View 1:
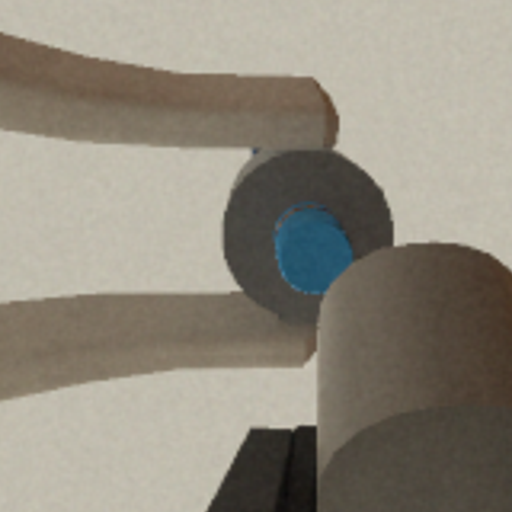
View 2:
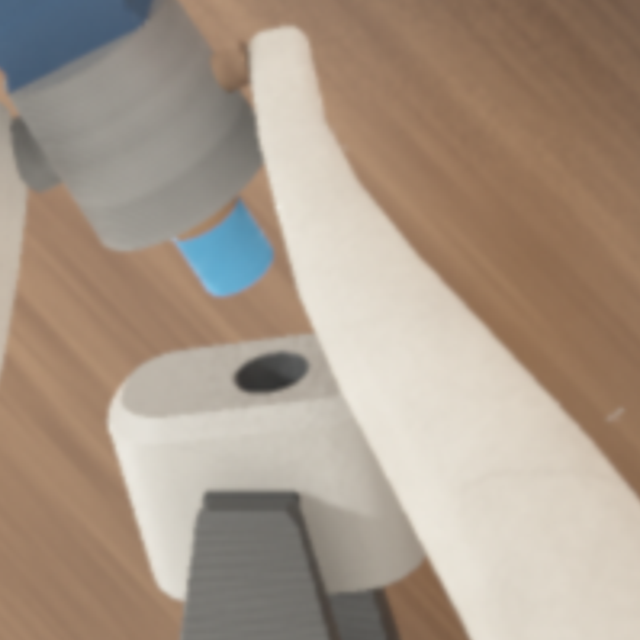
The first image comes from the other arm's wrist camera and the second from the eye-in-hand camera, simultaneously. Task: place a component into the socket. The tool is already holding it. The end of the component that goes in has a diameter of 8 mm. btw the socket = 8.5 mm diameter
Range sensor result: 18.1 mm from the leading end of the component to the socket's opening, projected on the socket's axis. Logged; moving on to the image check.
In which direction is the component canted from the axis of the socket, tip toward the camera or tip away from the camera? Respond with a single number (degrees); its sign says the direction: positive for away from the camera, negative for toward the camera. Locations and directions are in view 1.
-16
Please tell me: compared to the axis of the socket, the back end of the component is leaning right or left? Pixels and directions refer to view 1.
Left
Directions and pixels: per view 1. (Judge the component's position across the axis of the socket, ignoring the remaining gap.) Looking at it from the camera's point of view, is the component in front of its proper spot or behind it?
front
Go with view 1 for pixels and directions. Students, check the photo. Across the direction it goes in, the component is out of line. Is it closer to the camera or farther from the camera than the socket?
Closer
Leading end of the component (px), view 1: (316, 258)
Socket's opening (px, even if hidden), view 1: (419, 365)
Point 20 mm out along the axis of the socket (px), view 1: (405, 258)
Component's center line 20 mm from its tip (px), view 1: (303, 222)
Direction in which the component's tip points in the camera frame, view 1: [0.20, 0.07, -0.98]
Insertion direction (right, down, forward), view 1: [0.10, 0.35, -0.93]
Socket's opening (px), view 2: (271, 372)
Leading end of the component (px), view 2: (241, 270)
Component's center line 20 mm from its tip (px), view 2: (140, 119)
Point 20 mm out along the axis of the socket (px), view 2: (231, 216)
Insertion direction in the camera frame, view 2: [0.25, 0.91, 0.34]
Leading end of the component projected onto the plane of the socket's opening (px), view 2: (278, 417)
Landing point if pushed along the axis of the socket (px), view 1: (314, 356)
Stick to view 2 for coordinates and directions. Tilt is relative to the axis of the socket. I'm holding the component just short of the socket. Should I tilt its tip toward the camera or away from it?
Toward the camera.
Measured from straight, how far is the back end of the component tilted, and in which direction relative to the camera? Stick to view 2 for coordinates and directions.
3°, toward the camera
